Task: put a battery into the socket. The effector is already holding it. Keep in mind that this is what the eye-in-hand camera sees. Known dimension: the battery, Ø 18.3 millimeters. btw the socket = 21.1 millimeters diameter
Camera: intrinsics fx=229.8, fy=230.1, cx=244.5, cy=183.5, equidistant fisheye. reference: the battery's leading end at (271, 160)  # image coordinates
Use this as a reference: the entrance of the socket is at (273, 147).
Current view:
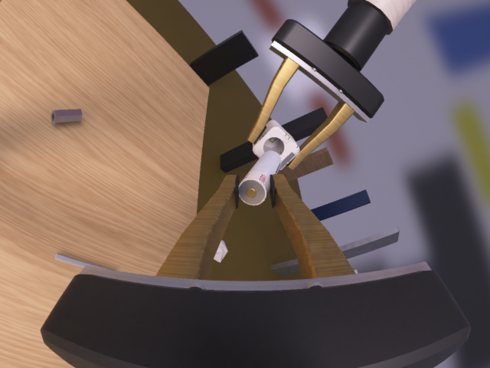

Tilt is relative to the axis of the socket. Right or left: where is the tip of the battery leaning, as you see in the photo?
right
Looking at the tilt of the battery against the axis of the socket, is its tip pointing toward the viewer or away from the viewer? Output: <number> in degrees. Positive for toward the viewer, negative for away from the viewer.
-6
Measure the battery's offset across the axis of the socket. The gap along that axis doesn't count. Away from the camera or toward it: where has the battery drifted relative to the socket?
Away from it
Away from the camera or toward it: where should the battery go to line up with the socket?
Toward it
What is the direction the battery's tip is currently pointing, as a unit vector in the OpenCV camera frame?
[0.29, -0.39, 0.87]
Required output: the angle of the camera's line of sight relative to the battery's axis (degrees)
21°
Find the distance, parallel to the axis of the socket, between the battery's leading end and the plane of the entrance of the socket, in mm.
Unclear at this size: about 16 to 40 mm. A closer look would settle it.
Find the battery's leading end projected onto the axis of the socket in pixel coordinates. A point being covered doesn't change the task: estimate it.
(276, 157)
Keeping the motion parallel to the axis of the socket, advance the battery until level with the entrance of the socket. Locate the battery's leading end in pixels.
(268, 150)
